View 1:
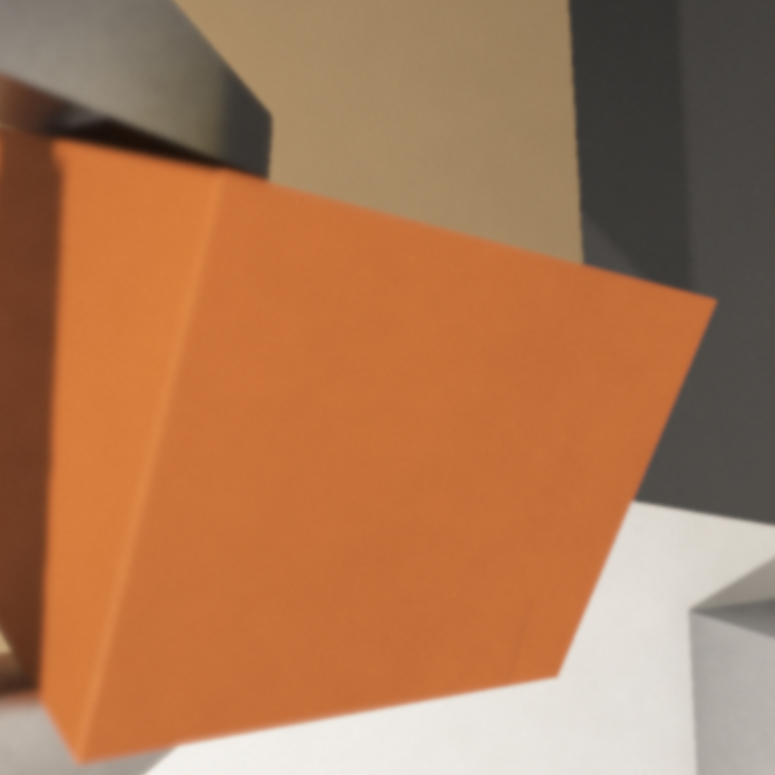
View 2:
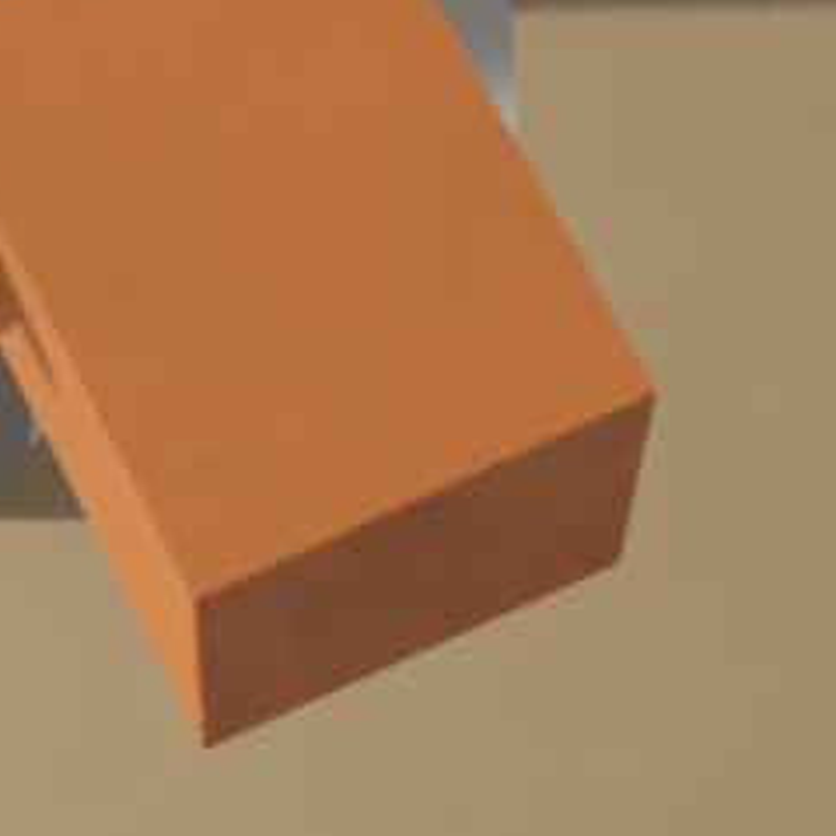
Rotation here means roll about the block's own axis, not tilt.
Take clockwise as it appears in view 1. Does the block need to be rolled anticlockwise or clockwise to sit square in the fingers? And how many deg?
Anticlockwise, 17 deg

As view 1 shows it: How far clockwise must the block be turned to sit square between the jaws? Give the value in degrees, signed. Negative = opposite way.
-17
